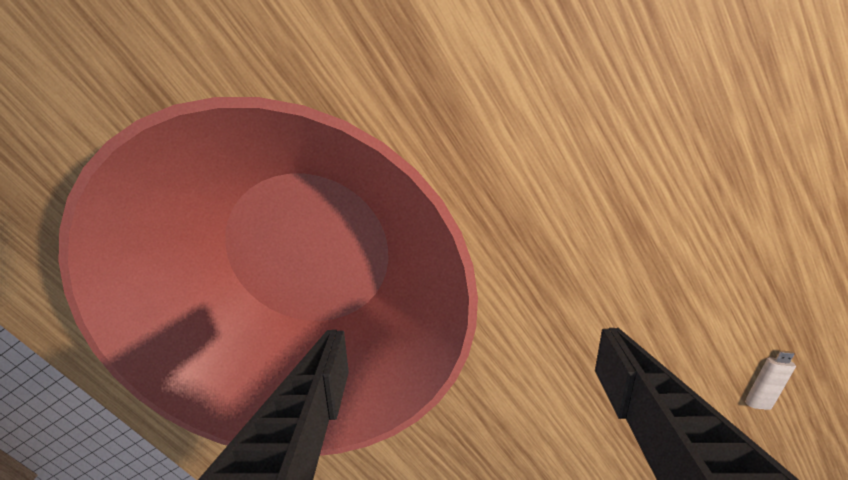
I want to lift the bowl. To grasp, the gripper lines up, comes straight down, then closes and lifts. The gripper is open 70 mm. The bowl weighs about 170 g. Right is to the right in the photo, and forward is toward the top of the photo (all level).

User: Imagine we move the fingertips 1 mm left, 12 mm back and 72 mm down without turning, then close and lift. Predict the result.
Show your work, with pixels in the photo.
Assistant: Open fingertips: (375, 268) and (534, 266)
Their height above the table: 35 mm
Way in: clear.
The fingers overlap it by 23 mm from their tips.
Width at the pads: 19 mm
Once gripped, the pads press on it about 20° from head-on.
Weight: about 170 g
Center of mass: (295, 271), 73 mm horizontally from the middle of where it's gripped
That's more twist than the pads can resist.
Answer: It swings in the fingers, since they grip too far from its center of mass.

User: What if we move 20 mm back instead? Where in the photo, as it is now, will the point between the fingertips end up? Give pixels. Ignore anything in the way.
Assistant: (468, 405)

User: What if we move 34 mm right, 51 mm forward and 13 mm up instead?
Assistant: (653, 190)

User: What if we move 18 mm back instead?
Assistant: (468, 399)

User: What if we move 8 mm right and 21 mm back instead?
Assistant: (493, 407)

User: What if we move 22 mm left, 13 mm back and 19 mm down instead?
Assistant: (399, 343)

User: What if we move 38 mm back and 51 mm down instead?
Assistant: (457, 347)

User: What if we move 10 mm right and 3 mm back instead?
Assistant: (507, 359)
